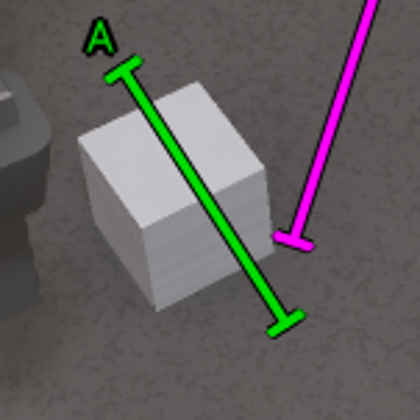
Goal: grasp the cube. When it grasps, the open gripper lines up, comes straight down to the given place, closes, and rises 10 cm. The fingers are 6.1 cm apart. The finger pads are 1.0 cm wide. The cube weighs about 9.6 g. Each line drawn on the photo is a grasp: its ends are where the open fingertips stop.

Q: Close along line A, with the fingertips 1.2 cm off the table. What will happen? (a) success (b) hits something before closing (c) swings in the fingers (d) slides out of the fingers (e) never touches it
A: a
